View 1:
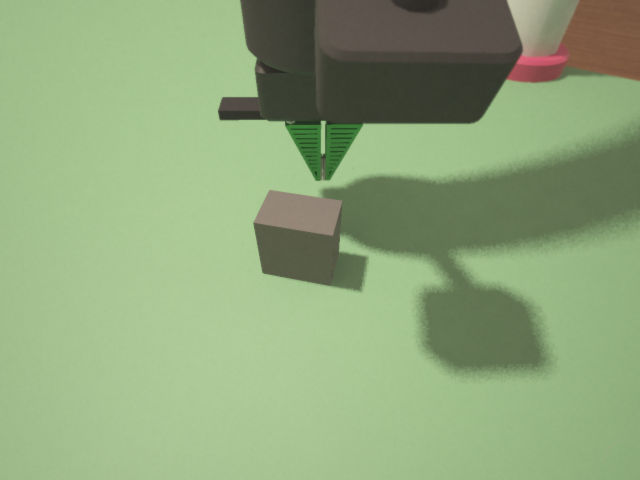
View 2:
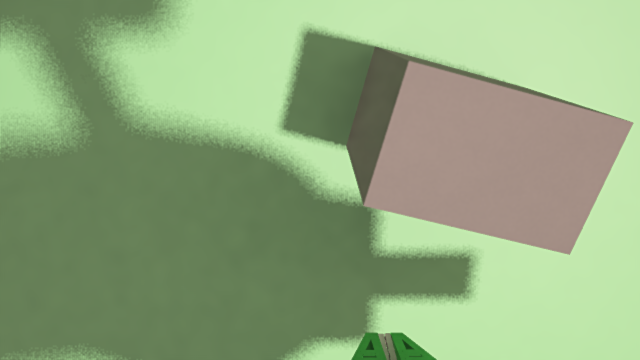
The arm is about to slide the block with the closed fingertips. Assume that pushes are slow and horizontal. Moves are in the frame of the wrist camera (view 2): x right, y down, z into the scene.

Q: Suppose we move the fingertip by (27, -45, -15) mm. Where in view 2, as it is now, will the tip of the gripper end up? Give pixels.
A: (520, 153)

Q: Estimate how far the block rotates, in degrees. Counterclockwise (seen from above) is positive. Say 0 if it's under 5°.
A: 23
